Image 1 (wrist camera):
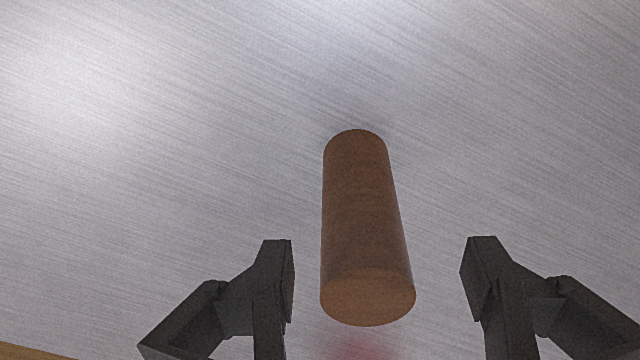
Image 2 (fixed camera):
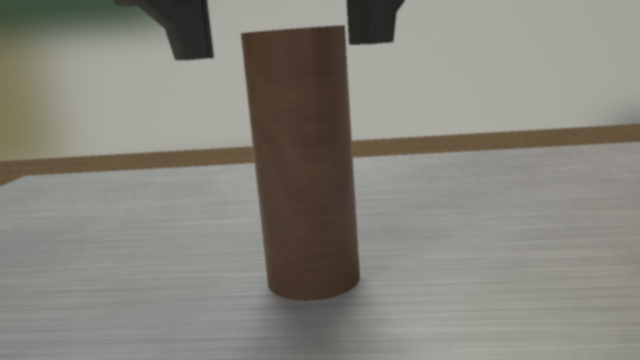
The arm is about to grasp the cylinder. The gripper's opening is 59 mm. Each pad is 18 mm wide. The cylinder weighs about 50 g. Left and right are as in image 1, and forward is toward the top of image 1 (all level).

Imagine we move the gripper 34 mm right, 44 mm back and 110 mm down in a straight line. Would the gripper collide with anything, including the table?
Yes
